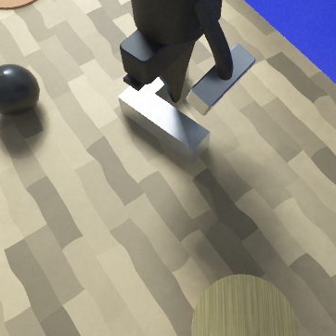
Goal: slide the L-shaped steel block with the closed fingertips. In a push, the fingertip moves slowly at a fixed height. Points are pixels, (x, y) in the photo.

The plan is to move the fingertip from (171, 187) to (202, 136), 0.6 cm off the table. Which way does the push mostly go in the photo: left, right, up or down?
up

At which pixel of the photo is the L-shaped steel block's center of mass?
(163, 105)

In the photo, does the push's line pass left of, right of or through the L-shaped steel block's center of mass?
Right of it

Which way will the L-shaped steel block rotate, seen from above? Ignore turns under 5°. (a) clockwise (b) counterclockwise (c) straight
b
